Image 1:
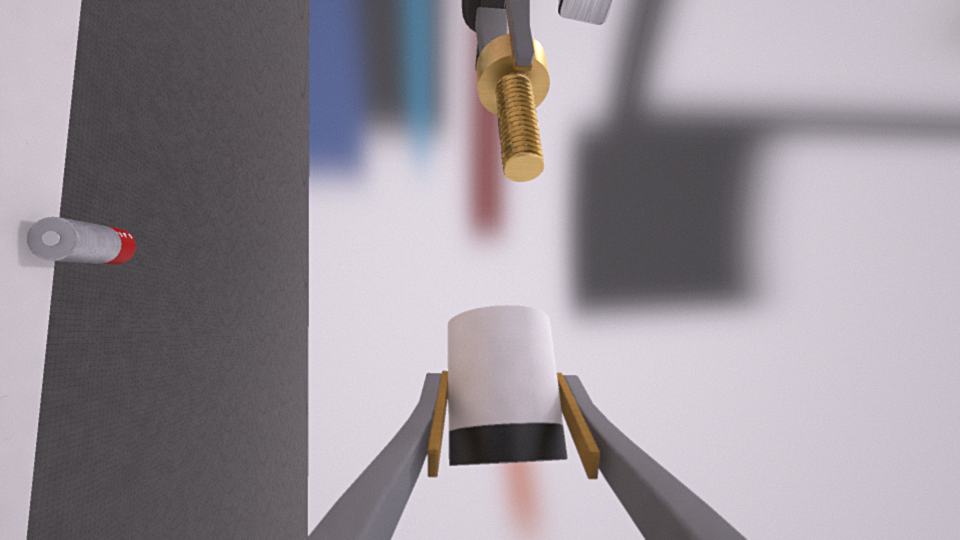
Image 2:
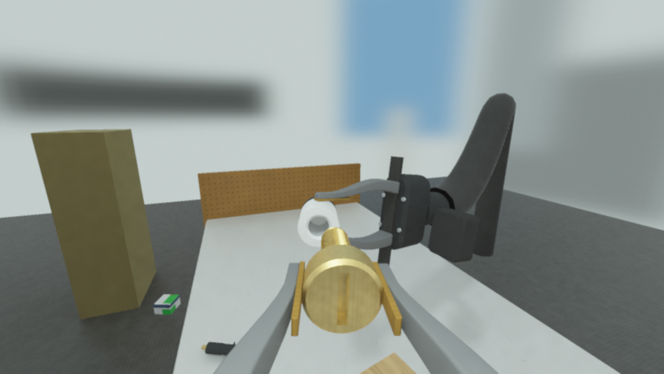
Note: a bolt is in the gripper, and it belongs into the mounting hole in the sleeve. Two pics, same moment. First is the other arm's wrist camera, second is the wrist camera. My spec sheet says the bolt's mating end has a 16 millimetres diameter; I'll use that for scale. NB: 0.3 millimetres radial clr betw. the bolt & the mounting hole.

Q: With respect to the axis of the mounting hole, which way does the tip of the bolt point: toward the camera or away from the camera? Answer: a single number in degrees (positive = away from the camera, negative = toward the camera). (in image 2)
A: 0

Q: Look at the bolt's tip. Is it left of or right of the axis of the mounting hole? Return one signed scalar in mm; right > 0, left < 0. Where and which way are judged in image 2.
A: 10

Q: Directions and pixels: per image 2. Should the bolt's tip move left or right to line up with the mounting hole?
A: left

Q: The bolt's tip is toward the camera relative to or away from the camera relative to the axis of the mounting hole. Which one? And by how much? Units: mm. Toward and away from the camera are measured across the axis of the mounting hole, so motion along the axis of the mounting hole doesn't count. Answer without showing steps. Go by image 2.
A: 12 mm toward

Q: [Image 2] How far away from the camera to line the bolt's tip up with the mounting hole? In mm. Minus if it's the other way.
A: 12
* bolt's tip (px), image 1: (523, 169)
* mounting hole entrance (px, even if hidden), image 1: (498, 324)
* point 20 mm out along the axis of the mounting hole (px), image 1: (494, 269)
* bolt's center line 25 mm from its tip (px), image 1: (517, 120)
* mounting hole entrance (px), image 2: (318, 227)
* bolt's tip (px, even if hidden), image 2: (334, 239)
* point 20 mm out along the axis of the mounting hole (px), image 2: (318, 236)
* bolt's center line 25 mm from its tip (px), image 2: (337, 258)
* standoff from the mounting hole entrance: 57 mm
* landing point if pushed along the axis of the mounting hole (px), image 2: (330, 212)
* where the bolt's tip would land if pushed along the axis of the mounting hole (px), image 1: (541, 313)

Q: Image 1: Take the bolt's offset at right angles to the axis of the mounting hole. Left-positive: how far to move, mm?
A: 14 mm
